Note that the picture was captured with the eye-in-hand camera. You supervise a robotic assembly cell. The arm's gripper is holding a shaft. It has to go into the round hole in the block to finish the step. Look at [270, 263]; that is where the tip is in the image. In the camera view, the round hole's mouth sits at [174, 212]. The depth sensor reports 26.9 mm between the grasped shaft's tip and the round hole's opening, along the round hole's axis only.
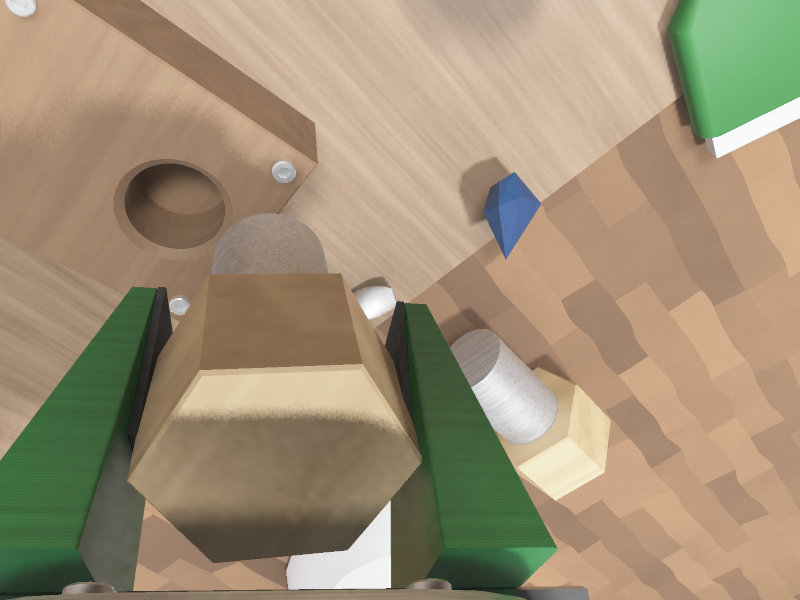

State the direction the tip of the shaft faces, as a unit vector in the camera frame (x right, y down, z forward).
[-0.19, -0.50, 0.85]
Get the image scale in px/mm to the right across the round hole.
4.6
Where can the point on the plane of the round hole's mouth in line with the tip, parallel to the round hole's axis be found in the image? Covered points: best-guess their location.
[273, 201]
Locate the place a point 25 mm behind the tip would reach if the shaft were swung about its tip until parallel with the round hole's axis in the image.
[266, 342]
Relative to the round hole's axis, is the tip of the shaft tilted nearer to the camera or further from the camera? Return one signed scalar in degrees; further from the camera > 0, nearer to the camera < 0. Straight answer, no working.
+6
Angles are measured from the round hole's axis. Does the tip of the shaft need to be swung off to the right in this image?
Yes.
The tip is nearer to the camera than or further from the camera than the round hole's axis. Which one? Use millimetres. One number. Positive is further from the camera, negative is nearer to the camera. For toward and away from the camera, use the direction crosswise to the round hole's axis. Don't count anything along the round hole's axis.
-8
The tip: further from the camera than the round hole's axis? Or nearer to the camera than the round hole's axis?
nearer
